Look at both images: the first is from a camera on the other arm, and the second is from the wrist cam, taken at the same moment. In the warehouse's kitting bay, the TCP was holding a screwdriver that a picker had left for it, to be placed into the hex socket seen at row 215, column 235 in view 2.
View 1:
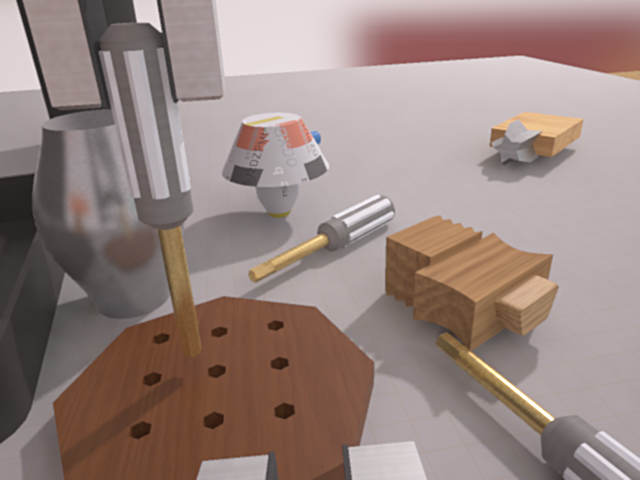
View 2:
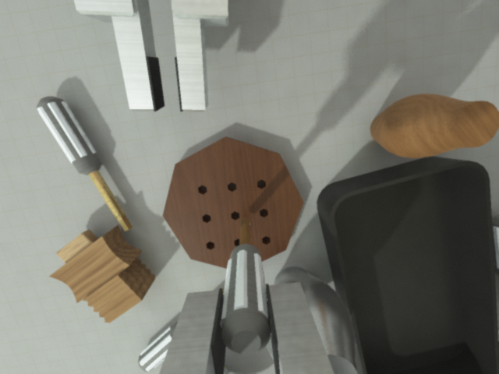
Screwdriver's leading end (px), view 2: (245, 222)
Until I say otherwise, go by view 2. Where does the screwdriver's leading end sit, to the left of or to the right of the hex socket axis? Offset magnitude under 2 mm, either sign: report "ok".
Right
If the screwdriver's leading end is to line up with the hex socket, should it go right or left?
Left
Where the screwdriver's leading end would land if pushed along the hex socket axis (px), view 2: (245, 218)
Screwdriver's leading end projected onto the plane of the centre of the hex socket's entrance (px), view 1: (195, 367)
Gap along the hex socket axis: 6 mm
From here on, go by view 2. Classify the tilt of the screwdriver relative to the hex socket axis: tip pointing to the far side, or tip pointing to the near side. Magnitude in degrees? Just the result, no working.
0 degrees
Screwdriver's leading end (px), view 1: (192, 352)
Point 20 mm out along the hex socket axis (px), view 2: (234, 227)
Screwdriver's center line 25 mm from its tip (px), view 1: (179, 281)
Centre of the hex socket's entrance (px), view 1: (216, 371)
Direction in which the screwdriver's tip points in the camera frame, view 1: [0.04, 0.89, 0.45]
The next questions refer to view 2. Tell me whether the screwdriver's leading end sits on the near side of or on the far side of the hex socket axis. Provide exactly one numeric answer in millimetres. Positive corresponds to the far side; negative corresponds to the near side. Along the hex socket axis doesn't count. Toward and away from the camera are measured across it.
2
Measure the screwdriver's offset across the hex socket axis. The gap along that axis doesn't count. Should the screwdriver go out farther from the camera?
No
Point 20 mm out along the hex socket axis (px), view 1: (207, 317)
